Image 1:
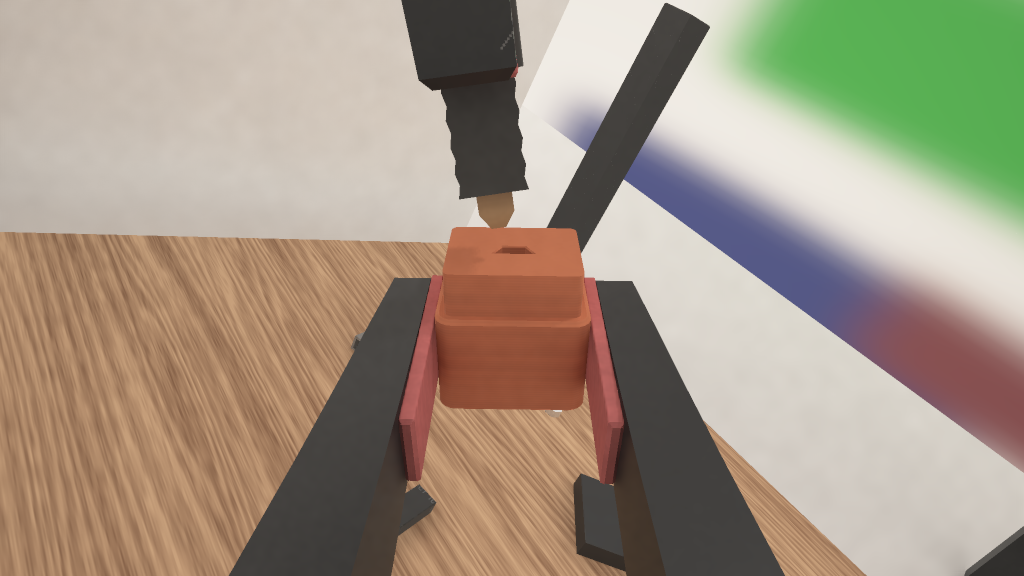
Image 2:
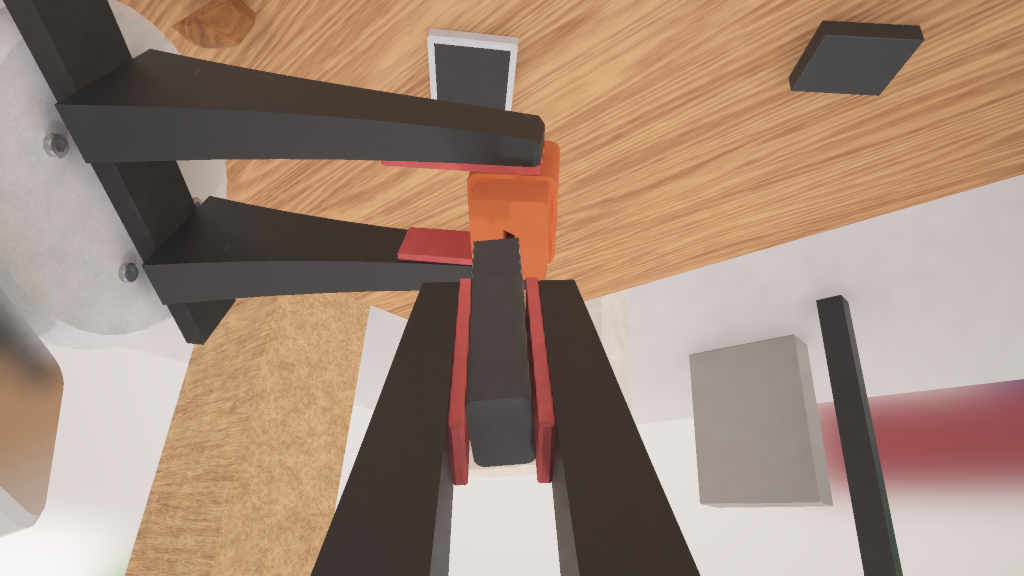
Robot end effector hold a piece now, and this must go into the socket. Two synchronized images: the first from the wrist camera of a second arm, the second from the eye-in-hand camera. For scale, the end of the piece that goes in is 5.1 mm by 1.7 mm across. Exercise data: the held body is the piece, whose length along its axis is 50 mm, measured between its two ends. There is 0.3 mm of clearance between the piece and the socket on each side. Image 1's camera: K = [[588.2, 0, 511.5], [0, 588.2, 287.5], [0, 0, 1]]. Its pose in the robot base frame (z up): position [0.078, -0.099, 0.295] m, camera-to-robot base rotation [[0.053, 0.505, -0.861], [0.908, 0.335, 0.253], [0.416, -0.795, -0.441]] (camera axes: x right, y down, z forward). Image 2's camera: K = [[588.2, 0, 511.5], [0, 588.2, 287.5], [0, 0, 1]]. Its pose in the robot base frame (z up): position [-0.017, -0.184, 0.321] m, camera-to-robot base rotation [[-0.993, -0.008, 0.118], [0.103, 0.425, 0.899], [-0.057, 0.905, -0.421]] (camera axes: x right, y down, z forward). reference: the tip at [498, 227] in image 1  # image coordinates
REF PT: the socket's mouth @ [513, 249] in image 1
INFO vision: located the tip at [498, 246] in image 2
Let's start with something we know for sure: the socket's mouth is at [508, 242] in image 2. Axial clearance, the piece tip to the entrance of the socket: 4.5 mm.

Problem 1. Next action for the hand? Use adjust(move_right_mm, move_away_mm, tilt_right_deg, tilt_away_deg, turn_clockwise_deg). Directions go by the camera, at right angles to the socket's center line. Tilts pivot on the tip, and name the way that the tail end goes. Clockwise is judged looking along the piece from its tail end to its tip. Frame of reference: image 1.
adjust(2.2, 1.7, 8, -7, 5)
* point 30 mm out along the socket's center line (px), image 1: [516, 37]
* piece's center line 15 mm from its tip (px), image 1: [483, 122]
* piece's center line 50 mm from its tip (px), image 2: [501, 431]
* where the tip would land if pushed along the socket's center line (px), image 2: [500, 233]
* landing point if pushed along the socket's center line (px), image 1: [498, 254]
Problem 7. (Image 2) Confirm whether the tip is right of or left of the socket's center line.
left
